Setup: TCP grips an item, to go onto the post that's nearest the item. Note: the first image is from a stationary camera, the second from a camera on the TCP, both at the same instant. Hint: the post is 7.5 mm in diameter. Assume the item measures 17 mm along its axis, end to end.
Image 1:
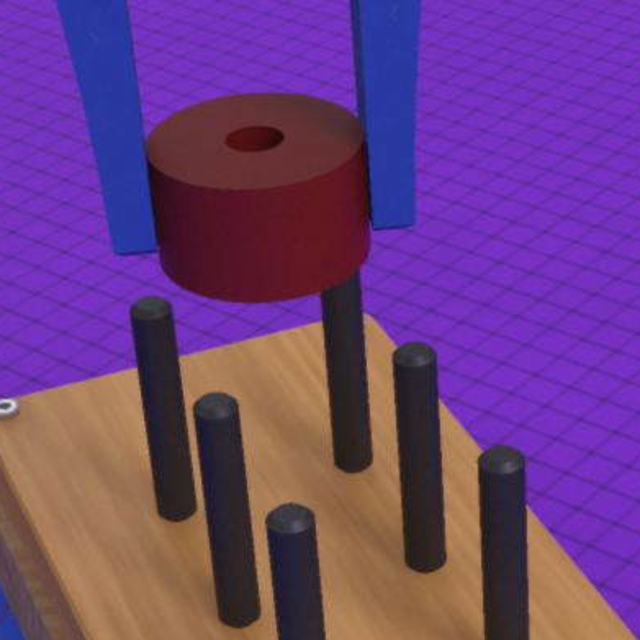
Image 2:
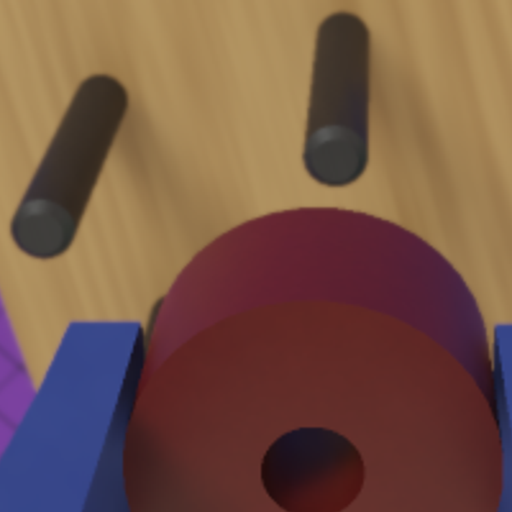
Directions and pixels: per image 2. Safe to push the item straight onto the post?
Yes. It's lined up and straight, so slide it straight on.
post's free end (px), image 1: [289, 512]
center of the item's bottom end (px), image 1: [265, 251]
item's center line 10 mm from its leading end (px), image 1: [259, 187]
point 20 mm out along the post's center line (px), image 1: [278, 401]
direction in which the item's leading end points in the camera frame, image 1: [0.02, 0.82, 0.57]
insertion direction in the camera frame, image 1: [0.02, 0.82, 0.57]
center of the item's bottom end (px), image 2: [320, 360]
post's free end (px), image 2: [335, 160]
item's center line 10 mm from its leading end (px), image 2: [316, 422]
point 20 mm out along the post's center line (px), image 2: [330, 236]
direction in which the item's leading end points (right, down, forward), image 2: [0.01, -0.29, 0.96]
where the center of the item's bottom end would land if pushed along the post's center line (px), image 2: [333, 161]
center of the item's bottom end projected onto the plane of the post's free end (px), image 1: [290, 512]
